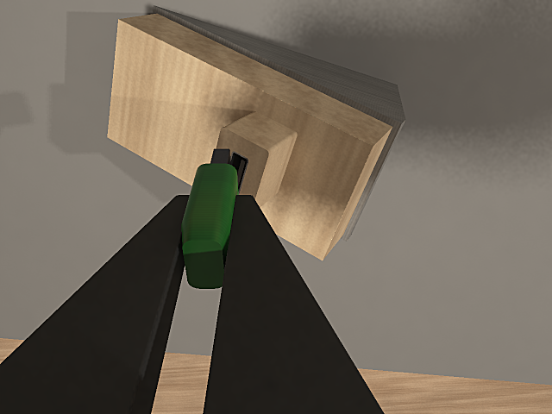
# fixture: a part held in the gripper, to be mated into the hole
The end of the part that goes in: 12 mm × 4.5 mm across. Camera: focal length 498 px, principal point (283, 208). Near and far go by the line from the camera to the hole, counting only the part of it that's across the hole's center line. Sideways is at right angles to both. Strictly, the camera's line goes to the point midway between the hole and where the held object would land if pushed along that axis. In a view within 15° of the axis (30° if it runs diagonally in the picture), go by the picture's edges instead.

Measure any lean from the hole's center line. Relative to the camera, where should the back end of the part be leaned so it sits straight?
Away from the camera
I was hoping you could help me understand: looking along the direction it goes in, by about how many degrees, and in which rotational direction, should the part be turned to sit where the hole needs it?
16° clockwise
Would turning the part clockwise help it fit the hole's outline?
Yes.
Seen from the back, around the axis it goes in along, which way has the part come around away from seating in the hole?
Counterclockwise
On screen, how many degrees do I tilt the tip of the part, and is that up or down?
22°, down
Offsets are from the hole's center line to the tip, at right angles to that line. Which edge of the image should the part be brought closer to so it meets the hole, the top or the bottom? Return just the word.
bottom
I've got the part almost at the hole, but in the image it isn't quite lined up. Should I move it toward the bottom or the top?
bottom
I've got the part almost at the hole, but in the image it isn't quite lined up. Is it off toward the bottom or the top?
top
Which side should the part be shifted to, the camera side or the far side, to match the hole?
The far side, 3.9 mm.
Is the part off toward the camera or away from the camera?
toward the camera
